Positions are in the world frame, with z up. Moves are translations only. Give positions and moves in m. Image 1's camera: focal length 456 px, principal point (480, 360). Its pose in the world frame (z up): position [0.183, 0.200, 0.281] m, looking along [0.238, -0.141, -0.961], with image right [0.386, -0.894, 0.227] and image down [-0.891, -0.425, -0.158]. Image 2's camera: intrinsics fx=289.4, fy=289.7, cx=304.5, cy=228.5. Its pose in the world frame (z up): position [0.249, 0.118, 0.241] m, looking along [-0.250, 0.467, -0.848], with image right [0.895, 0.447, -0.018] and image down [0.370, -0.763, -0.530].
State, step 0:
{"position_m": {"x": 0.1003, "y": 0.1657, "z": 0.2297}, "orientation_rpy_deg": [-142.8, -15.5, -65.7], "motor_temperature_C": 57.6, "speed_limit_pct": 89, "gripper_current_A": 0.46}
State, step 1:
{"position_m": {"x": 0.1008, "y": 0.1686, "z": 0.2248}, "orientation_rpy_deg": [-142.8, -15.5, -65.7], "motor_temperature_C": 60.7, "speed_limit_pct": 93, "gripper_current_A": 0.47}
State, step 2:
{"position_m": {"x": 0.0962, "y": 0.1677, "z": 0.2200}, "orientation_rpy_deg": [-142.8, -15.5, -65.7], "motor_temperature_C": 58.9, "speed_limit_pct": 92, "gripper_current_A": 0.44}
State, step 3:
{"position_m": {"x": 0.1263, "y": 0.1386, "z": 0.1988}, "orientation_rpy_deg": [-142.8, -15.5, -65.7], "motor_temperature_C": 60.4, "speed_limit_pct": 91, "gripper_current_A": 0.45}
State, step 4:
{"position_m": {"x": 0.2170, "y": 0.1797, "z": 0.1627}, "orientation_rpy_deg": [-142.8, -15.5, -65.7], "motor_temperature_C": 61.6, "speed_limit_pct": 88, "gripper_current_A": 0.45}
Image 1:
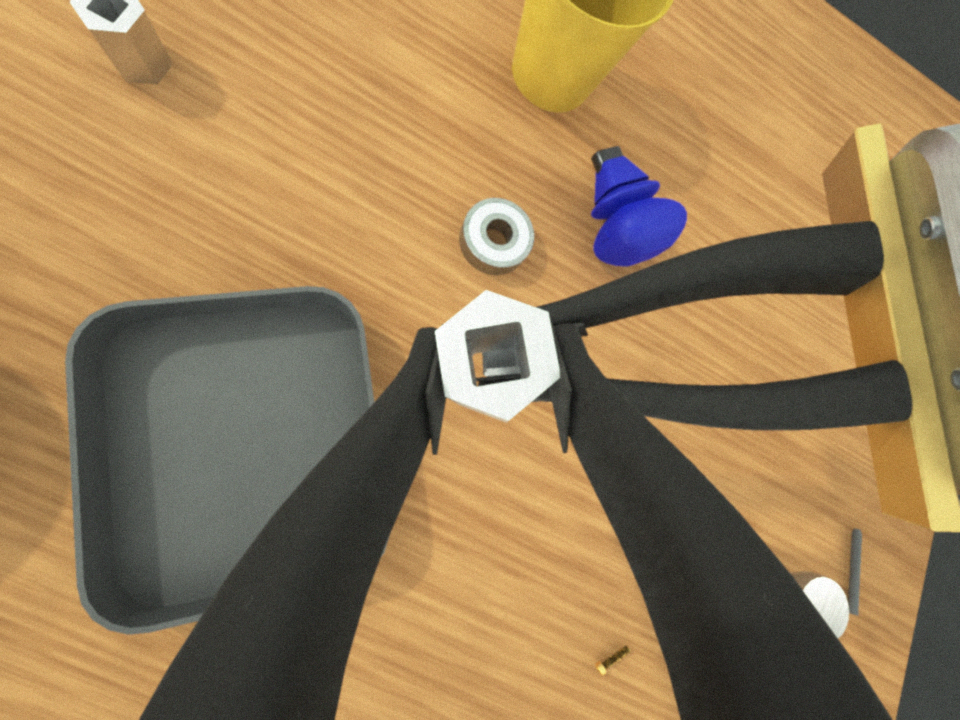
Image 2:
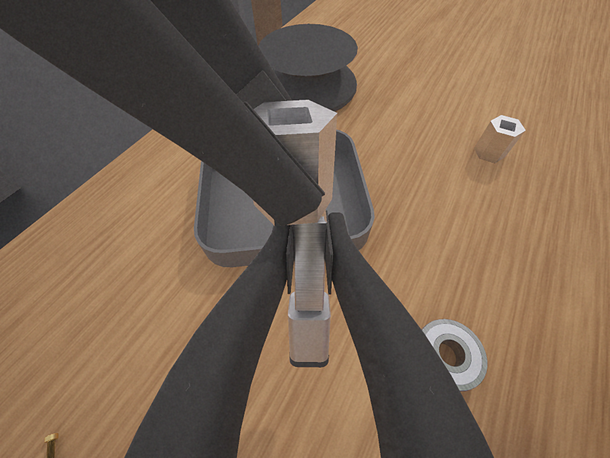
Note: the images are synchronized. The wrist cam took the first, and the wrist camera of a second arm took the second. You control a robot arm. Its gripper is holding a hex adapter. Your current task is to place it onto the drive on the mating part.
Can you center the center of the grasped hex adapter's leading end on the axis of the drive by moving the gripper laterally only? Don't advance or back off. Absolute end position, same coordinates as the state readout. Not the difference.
{"x": 0.2227, "y": 0.1822, "z": 0.1628}

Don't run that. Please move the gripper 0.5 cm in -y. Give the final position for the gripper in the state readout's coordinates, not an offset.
{"x": 0.2170, "y": 0.1747, "z": 0.1627}
